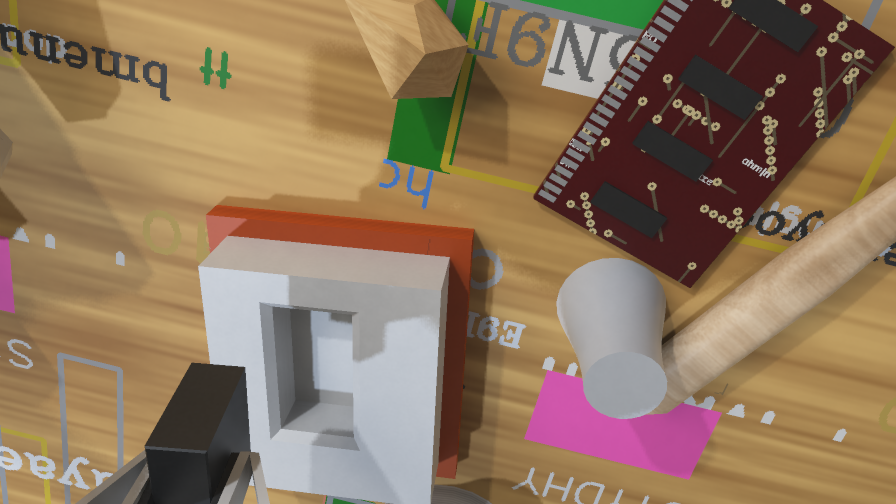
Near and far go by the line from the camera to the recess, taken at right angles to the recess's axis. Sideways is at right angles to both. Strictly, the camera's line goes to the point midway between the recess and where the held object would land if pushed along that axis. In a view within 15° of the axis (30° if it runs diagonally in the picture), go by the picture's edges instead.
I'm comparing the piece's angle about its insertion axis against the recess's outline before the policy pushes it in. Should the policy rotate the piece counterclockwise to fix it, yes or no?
Yes.
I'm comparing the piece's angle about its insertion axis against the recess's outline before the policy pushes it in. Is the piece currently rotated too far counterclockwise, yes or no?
No.
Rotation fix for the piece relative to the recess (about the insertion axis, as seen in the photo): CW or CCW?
CCW
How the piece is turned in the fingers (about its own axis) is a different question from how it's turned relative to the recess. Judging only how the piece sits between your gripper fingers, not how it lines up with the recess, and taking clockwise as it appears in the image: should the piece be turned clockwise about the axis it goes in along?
No
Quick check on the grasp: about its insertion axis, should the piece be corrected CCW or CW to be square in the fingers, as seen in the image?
CCW
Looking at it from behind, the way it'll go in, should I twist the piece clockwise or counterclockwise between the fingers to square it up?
counterclockwise
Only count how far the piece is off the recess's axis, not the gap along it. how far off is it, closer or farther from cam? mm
closer, 0.9 mm
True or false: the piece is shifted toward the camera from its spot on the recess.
True
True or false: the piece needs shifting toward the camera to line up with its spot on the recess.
False
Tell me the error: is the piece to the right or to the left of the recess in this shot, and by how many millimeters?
To the left, 11.2 millimeters
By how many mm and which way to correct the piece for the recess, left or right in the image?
11.2 mm right
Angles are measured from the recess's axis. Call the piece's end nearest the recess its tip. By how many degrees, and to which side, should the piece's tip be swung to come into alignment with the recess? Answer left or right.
6 degrees, right
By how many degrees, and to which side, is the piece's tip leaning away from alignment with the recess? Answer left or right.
6 degrees, left
